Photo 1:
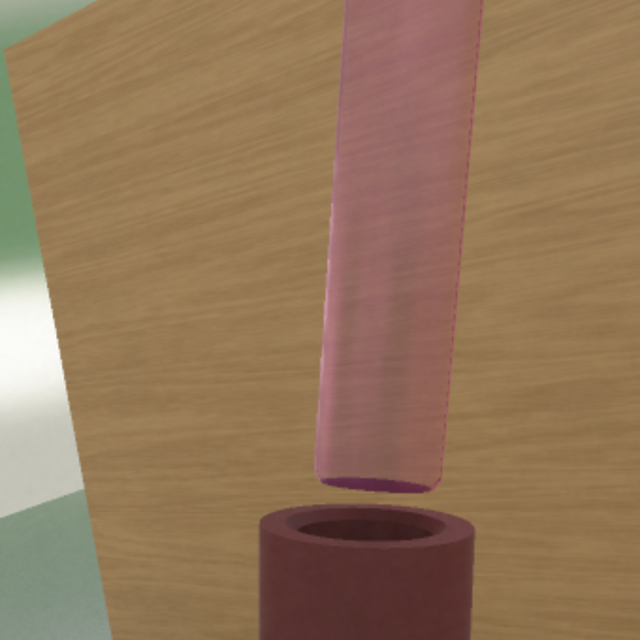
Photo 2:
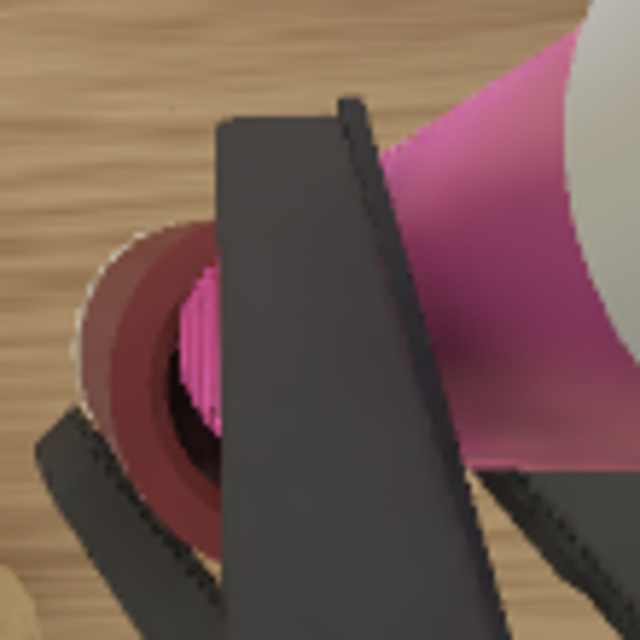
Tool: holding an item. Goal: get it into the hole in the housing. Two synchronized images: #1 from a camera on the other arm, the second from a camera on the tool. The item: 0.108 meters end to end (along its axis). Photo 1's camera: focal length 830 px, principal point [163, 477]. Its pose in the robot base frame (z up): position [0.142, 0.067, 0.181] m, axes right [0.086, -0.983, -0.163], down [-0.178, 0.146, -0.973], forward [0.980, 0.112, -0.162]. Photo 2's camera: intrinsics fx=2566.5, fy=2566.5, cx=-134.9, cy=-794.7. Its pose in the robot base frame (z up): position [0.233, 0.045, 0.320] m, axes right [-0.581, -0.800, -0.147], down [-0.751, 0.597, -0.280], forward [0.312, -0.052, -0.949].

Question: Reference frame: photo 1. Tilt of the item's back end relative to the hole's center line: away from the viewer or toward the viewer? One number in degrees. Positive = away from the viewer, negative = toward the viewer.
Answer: 3
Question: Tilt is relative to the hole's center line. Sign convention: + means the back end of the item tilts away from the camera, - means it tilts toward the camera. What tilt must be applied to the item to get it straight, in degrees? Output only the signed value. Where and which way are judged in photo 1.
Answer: -3
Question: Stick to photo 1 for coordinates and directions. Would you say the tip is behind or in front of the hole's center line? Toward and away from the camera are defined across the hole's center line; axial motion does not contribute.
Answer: behind
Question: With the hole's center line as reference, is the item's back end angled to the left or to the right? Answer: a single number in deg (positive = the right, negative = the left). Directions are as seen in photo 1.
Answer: 3
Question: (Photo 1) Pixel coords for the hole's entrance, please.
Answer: [364, 523]
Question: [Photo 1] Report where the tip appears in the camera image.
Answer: [376, 484]
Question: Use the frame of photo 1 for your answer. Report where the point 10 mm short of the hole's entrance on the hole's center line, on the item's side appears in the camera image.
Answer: [366, 410]
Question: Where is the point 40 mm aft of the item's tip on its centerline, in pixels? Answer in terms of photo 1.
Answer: [412, 14]
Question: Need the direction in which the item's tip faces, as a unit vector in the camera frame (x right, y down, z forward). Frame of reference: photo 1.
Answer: [-0.04, 0.99, 0.12]
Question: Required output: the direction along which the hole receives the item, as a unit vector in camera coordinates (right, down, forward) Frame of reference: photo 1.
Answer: [0.02, 0.99, 0.16]
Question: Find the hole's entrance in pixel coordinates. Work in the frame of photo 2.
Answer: [275, 391]
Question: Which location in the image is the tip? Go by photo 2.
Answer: [279, 350]
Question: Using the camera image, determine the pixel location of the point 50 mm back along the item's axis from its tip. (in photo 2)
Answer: [451, 301]
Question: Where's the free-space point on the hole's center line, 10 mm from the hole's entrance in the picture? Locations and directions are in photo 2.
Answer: [295, 400]
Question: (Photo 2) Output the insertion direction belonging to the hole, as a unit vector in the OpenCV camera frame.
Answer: [0.04, 0.38, 0.92]
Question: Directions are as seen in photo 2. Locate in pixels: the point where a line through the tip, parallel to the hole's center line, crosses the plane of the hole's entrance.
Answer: [273, 348]
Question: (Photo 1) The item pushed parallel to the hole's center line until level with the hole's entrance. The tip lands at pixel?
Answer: [375, 518]
